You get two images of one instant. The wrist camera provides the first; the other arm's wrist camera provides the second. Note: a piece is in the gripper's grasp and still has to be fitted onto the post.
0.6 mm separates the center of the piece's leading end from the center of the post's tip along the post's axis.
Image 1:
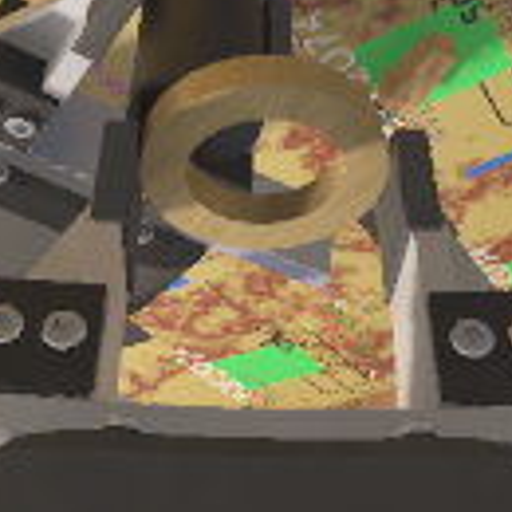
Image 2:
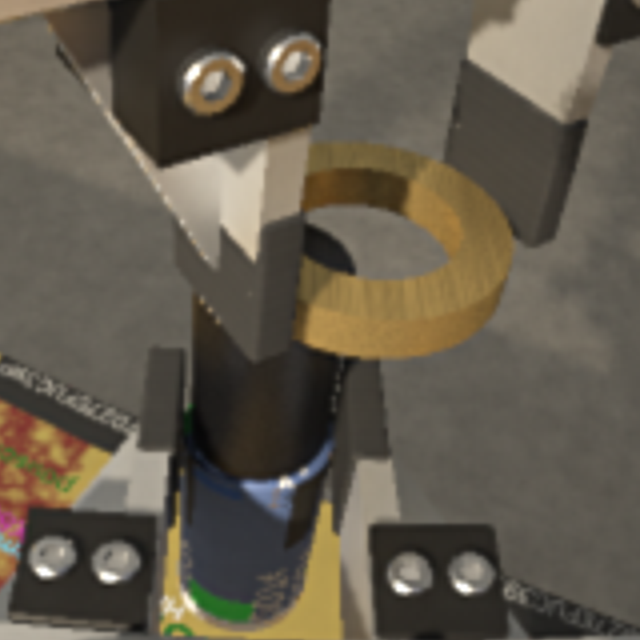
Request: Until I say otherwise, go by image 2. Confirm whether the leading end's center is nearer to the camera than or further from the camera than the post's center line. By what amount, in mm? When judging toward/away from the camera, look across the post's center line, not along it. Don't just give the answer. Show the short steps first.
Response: Image 2: leading end at x=362, y=258, post at x=274, y=265
Image 1: leading end at x=263, y=144, post at x=195, y=118
Let g be the gap along the axis, d the offset away from image 2's camera, and s the offset to the right in image 2
s ≈ 11.8 mm
In image 2 it looks 2.1 mm out along the axis: 0.77 g + 0.64 d - 0.04 s = 2.1
In image 1 it looks 3.6 mm out along the axis: 0.72 g - 0.56 d + 0.41 s = 3.6
Solving: g = 0.7 mm, d = 3.1 mm
Final answer: 3.1 mm further

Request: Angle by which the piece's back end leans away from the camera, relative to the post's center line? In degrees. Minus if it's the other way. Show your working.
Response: If it were straight, the piece would be seen about 51° from end-on
It's seen about 52° from end-on
Its back end leans 52 - 51 = 1° further from the camera, so its leading end points nearer to the camera
Final answer: 1
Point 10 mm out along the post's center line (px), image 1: x=192, y=165
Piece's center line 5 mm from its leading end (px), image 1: x=264, y=167
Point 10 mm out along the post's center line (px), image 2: x=280, y=206
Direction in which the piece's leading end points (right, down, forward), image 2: [0.01, 0.79, 0.62]
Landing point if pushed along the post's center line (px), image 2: x=362, y=262
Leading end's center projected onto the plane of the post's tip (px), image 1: x=263, y=141

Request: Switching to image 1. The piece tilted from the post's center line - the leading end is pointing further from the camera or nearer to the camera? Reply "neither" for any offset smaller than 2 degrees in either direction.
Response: neither

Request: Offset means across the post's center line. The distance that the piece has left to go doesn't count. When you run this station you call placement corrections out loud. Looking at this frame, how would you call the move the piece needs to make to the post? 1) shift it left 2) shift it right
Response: 1

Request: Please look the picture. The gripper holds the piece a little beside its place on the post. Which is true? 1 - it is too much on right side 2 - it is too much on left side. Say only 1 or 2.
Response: 1
